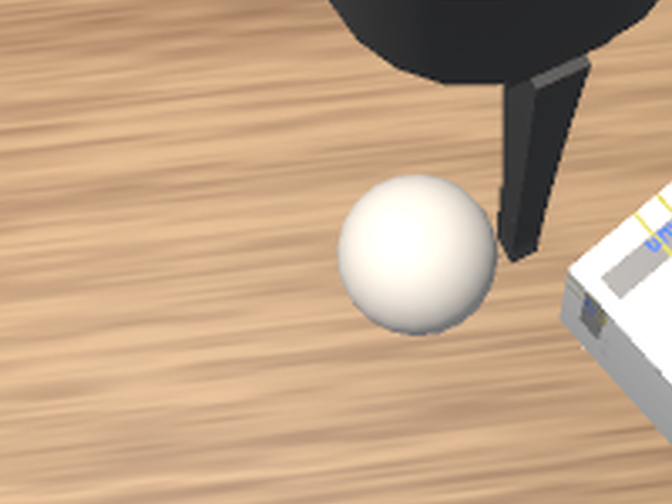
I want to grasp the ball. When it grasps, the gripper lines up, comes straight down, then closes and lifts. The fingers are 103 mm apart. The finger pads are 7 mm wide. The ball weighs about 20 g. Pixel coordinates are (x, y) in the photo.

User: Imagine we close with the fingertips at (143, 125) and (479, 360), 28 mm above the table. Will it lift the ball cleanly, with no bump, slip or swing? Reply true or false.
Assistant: false
